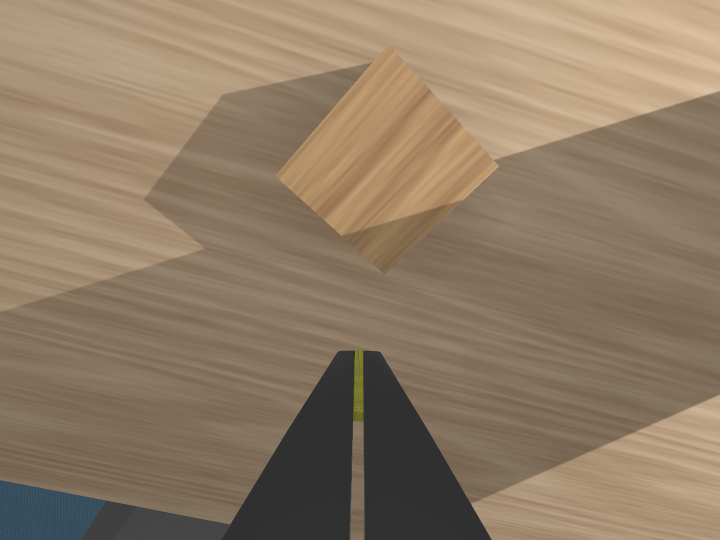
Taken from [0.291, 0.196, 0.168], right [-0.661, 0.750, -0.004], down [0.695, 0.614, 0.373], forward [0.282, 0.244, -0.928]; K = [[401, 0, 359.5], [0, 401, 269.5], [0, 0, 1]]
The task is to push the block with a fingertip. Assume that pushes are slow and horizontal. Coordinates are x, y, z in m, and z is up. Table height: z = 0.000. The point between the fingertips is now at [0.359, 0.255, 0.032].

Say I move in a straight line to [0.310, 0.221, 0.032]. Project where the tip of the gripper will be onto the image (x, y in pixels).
[377, 205]

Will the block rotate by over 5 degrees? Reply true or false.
true
